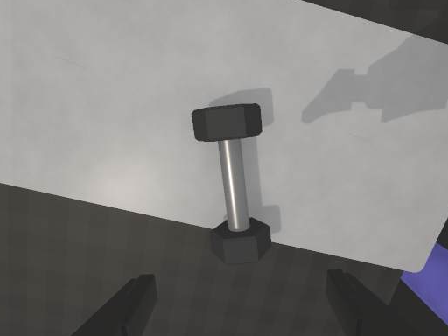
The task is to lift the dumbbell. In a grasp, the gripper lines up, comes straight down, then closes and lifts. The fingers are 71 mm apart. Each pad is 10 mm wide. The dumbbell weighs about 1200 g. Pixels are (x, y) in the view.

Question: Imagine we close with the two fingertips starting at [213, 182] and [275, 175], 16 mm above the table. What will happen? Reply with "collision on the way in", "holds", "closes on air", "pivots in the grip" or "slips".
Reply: holds
